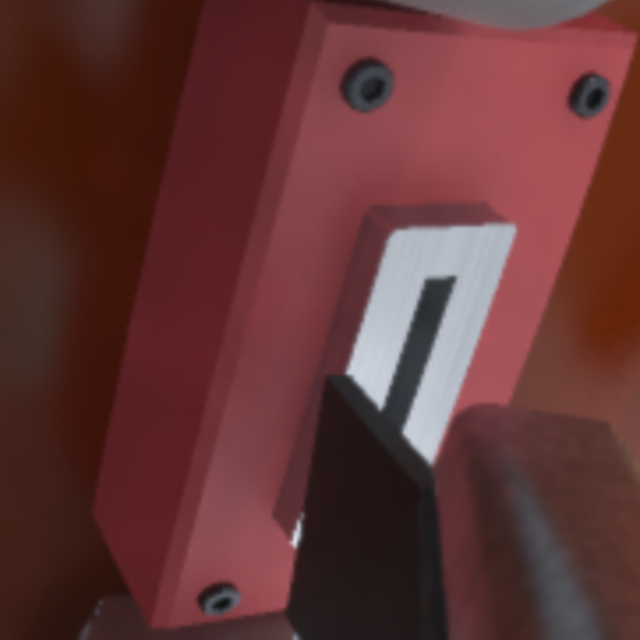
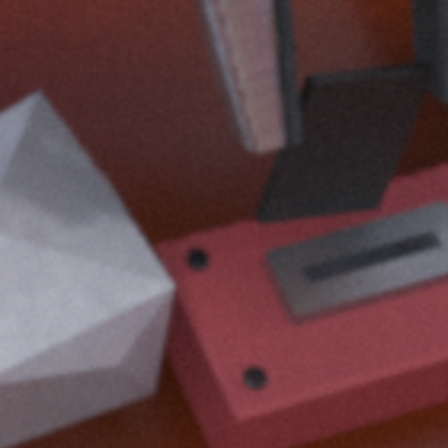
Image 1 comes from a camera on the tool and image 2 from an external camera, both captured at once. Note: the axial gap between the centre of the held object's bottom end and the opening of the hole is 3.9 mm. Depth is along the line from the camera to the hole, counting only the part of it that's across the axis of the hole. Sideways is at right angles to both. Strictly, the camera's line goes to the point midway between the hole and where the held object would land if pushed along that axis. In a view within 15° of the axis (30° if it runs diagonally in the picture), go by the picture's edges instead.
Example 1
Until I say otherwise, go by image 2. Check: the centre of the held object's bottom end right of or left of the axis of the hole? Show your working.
Leading end at (316, 213), hole at (372, 257)
Gap along the axis ≈ 3.9 mm
Pushed straight in, it lands at (312, 225)
Its miss has a component of 67.4 px left
Scale that way ≈ 6.08 px/mm
Offset = 67.4 / 6.08 = 11.1 mm
So: left

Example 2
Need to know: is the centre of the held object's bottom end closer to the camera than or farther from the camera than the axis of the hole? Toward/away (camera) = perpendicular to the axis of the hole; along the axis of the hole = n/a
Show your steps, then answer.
Image 2: leading end at (316, 213), hole at (372, 257)
Image 1: leading end at (315, 501), hole at (400, 397)
Let g be the gap along the axis, d the offset away from image 2's camera, and s the offset to the right in image 2
s ≈ -11.1 mm
In image 2 it looks 2.9 mm out along the axis: 0.54 g + 0.84 d + 0.02 s = 2.9
In image 1 it looks 2.3 mm out along the axis: 0.79 g - 0.62 d = 2.3
Solving: g = 3.9 mm, d = 1.2 mm
So: farther

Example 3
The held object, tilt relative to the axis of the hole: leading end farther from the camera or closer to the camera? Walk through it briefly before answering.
If it were straight, the held object would be seen about 33° from end-on
It's seen about 52° from end-on
Its rear end leans 52 - 33 = 19° farther from the camera, so its leading end points closer to the camera
So: closer
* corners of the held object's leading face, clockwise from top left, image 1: (324, 373), (349, 374), (308, 613), (284, 614)
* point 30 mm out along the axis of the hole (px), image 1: (633, 630)
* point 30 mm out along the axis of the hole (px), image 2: (410, 163)
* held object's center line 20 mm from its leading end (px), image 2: (350, 125)
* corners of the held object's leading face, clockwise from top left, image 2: (253, 217), (372, 202), (378, 210), (259, 226)
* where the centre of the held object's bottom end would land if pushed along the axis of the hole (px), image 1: (294, 471)

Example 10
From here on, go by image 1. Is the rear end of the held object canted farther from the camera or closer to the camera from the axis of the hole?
closer

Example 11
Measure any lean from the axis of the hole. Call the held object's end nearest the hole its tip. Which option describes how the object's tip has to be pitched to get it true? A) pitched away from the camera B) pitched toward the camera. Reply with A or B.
B
